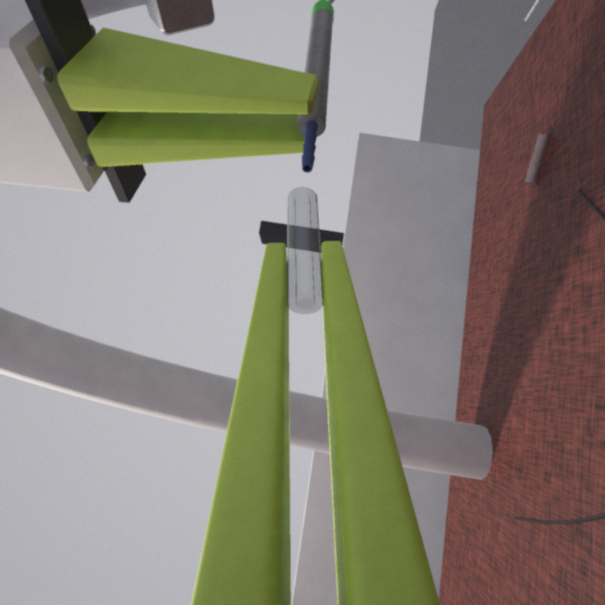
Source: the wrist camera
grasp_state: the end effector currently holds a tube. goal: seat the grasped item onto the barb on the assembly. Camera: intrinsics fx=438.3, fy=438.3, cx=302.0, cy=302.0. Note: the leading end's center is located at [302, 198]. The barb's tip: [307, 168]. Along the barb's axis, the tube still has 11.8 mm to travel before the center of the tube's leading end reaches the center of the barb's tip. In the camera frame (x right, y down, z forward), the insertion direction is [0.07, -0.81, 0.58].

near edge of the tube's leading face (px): [303, 186]
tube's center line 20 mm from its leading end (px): [303, 245]
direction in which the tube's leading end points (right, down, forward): [-0.02, -0.81, 0.59]
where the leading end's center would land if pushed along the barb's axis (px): [304, 174]
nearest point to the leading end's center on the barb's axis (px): [304, 192]

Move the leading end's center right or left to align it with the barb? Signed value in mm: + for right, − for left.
0.6

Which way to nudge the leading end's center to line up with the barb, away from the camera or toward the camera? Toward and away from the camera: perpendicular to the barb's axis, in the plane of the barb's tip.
toward

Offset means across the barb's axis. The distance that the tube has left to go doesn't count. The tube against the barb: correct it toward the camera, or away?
toward the camera

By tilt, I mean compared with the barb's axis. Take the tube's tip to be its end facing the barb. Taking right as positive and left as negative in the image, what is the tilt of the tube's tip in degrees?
-5°

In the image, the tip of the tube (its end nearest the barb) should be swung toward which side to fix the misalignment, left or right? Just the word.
right
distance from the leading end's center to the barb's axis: 2.6 mm
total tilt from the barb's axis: 5°
